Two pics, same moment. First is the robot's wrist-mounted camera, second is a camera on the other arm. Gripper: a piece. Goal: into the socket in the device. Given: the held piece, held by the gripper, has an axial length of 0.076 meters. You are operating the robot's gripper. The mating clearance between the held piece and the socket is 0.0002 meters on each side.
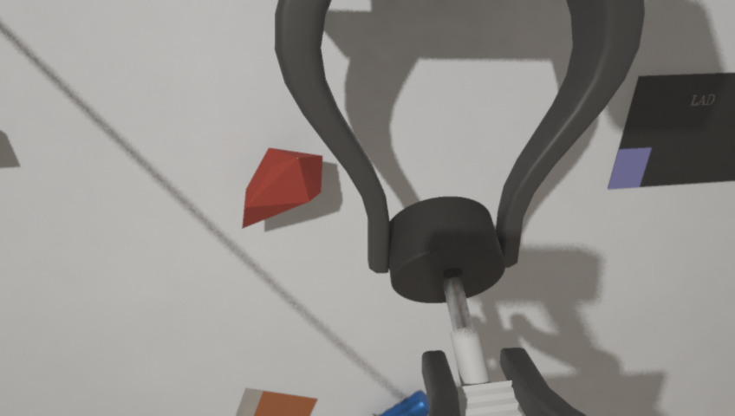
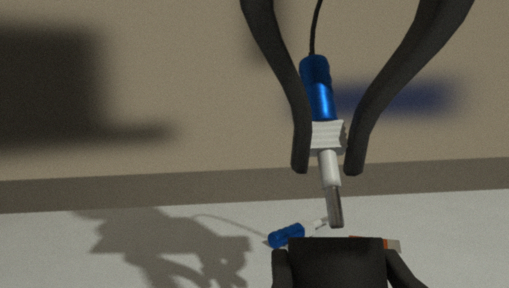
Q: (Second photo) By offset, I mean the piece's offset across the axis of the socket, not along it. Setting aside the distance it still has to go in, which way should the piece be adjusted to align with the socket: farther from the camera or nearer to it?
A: Farther
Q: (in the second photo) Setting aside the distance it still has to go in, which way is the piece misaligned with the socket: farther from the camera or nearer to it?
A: Nearer
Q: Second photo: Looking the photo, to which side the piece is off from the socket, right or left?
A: Right
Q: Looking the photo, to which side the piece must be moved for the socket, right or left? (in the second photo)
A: Left
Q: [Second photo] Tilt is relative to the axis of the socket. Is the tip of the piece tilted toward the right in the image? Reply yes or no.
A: yes
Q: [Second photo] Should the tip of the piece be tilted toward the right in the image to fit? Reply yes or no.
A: no
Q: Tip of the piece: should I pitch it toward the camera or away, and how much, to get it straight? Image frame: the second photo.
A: Away, 5°
